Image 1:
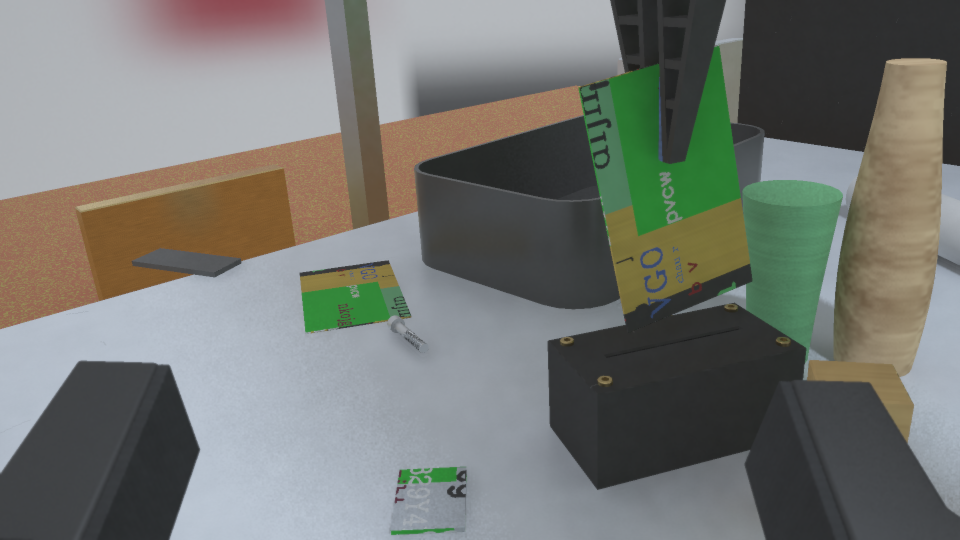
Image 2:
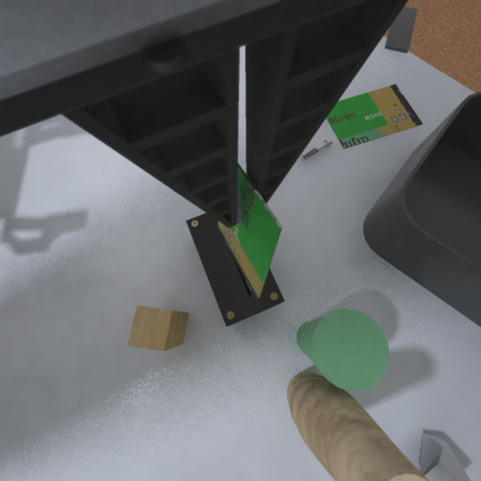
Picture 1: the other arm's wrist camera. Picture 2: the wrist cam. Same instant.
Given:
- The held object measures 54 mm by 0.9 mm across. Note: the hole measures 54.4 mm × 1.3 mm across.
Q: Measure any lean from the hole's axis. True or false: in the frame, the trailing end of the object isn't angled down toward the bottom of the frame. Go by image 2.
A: True
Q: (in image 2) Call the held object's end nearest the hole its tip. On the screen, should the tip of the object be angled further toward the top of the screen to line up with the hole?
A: Yes
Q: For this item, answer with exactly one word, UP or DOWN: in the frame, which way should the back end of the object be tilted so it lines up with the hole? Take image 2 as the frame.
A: DOWN
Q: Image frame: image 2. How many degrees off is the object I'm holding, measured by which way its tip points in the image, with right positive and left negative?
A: -2°
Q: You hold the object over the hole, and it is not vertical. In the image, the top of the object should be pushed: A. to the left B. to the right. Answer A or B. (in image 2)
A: A
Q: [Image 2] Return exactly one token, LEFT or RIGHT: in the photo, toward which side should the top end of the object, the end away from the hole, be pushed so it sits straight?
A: LEFT
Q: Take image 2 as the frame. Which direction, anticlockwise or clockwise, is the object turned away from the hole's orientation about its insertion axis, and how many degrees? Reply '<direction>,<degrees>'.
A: anticlockwise,5
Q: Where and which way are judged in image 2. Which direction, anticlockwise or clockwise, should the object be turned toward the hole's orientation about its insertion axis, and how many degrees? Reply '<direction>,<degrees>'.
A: clockwise,5
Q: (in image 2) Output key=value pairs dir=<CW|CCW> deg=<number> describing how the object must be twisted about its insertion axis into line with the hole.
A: dir=CW deg=5
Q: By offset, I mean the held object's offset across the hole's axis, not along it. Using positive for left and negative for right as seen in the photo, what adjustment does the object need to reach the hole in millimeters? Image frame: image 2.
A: +2.1 mm
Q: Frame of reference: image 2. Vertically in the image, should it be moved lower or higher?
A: Higher
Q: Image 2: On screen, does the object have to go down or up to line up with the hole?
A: Up
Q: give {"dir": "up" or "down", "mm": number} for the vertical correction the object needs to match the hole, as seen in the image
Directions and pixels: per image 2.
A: {"dir": "up", "mm": 5.7}
